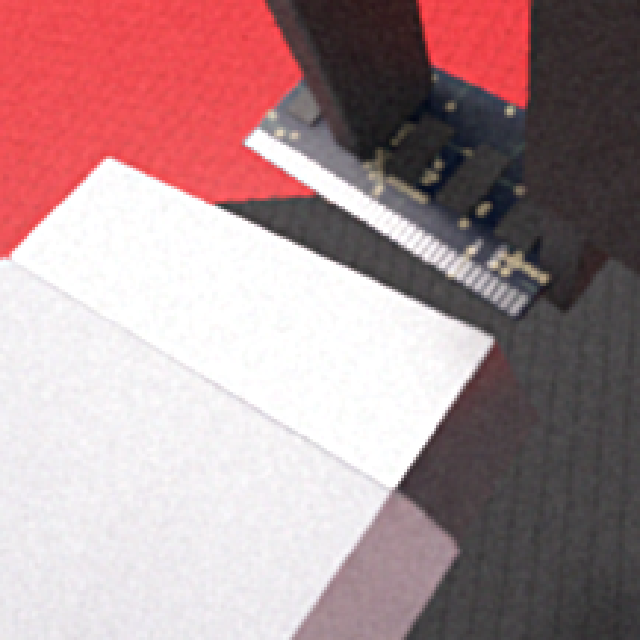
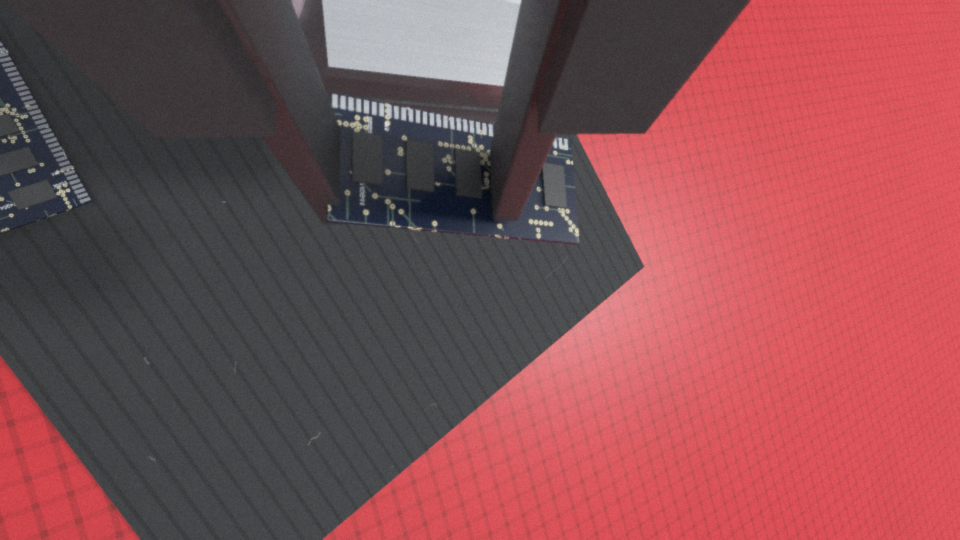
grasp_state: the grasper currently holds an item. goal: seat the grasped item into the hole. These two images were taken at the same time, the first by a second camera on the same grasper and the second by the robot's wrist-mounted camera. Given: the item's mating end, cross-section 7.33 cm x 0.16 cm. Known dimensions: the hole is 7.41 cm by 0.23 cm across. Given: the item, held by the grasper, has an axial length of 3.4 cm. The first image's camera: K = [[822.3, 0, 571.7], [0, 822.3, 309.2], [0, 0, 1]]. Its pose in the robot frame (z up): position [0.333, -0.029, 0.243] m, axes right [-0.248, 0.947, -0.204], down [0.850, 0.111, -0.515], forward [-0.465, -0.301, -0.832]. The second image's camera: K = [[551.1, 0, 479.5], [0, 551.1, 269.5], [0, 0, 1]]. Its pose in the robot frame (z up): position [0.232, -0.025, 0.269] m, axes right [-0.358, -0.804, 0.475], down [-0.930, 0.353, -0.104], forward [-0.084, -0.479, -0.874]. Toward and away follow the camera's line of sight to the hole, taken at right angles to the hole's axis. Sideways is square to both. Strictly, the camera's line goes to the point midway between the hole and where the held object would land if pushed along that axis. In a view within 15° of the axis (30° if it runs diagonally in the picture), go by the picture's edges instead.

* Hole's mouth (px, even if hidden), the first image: (343,301)
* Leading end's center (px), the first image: (365,223)
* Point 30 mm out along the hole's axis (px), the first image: (432,189)
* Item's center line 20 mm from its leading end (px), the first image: (435,141)
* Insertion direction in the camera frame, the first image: [-0.51, 0.78, -0.36]
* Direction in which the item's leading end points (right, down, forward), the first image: [-0.59, 0.78, -0.21]
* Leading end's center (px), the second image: (461,119)
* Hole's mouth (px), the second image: (453,106)
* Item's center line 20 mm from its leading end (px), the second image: (464,186)
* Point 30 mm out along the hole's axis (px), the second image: (464,200)
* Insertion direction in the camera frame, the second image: [-0.11, -0.99, 0.06]
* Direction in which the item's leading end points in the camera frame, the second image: [-0.04, -0.98, 0.21]
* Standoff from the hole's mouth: 10.2 mm
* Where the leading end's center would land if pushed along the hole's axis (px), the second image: (457,84)
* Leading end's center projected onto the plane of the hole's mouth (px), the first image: (330,266)

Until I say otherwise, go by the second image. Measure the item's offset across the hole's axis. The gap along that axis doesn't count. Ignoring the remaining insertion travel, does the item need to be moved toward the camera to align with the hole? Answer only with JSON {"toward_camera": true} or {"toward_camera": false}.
{"toward_camera": false}

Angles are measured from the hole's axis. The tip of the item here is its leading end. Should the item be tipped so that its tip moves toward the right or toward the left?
Its tip should move toward the left.

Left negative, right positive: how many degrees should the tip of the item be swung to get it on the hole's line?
-4°

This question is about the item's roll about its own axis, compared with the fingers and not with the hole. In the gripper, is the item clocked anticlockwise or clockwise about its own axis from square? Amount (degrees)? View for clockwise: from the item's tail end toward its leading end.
22 degrees clockwise

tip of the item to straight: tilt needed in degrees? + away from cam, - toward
-9°

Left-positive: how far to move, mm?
1.9 mm

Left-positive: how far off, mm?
-1.9 mm

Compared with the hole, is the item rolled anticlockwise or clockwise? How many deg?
2 degrees anticlockwise

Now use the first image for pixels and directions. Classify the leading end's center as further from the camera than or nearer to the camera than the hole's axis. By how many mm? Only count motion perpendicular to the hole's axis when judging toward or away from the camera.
16.4 mm nearer
